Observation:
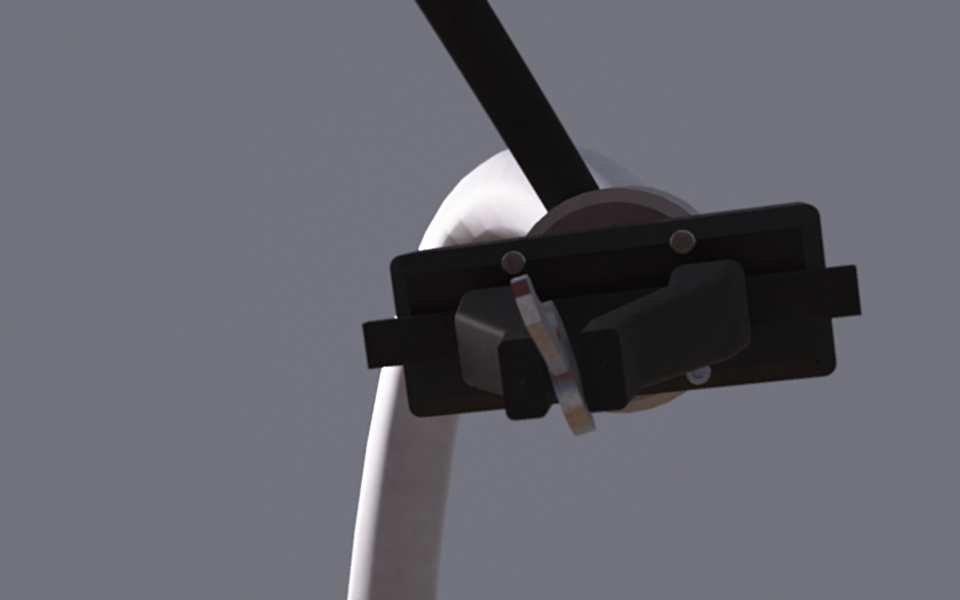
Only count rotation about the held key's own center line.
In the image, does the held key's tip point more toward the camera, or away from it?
toward
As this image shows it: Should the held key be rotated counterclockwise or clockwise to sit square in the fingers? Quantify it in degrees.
12° clockwise
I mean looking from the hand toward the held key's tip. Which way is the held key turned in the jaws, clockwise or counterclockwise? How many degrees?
12° clockwise
